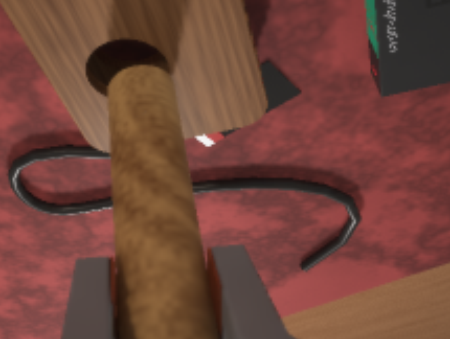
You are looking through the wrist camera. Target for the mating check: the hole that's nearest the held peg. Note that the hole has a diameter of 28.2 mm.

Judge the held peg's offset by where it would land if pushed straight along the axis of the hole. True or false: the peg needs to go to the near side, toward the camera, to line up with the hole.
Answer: True
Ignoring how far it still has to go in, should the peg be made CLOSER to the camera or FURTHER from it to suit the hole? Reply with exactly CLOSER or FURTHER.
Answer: CLOSER
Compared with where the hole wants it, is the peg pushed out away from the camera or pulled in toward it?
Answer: Pushed out
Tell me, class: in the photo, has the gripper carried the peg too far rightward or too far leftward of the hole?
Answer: It has carried it too far rightward.
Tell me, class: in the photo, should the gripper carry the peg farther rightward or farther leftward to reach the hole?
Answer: It should carry it farther leftward.
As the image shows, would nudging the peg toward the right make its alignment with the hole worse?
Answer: Yes
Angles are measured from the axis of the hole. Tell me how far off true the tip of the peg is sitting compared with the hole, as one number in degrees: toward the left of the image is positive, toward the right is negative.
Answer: 6°
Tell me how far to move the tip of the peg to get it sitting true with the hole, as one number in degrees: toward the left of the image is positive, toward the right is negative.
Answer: -6°
